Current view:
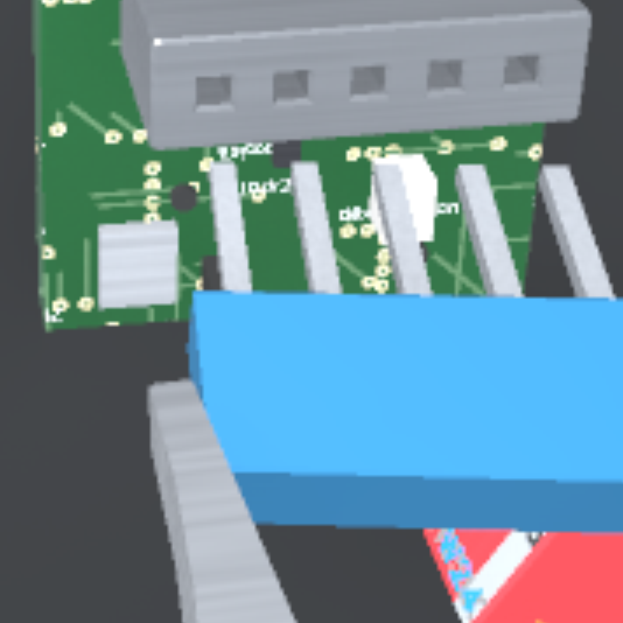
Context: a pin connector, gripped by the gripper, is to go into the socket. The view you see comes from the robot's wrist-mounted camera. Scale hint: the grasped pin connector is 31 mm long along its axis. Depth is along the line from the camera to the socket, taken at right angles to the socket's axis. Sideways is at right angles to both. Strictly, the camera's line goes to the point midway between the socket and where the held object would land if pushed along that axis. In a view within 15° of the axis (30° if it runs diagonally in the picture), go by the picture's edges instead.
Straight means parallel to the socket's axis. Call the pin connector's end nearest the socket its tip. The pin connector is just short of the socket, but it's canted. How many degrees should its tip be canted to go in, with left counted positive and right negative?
+13°
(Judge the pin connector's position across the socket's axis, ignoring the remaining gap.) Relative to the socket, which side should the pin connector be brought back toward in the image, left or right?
Right
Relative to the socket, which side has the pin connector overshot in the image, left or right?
Left
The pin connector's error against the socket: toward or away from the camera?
Away
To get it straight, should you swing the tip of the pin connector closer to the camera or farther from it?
farther
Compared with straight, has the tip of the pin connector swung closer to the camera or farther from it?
closer
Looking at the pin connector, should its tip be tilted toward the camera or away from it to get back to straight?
away
